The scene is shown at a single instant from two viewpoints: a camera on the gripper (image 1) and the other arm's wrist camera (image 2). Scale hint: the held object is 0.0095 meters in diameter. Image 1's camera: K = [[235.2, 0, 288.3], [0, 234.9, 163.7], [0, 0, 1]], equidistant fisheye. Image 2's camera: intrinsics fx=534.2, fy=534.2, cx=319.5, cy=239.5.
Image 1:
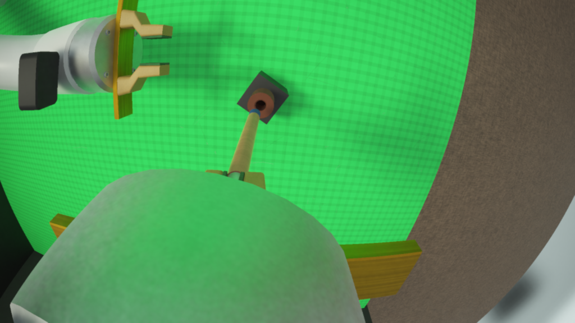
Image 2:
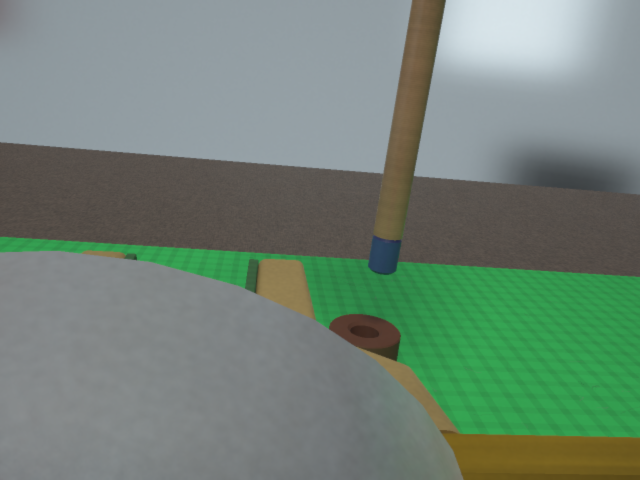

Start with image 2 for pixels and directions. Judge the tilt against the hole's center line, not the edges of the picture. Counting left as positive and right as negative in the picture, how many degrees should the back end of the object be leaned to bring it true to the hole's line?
2°

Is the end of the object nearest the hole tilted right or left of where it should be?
left

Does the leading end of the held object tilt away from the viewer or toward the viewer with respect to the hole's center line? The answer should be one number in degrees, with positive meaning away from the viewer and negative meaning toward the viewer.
-1

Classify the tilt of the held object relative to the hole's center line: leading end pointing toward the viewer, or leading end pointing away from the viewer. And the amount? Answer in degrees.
toward, 1°

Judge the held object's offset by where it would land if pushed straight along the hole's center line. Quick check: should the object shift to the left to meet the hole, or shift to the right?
It should shift to the left.

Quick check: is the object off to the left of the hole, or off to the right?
It's off to the right.

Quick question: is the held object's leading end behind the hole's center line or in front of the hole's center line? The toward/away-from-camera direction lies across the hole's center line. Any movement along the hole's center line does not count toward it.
in front

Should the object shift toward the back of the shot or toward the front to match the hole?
Toward the back
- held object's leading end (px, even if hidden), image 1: (254, 113)
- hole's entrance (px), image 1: (260, 105)
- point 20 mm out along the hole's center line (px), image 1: (259, 110)
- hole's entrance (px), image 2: (365, 329)
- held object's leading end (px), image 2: (381, 270)
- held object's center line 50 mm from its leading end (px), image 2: (408, 117)
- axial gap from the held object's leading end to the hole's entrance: 23.5 mm
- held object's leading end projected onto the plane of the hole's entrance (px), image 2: (372, 334)
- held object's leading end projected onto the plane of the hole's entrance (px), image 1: (257, 107)
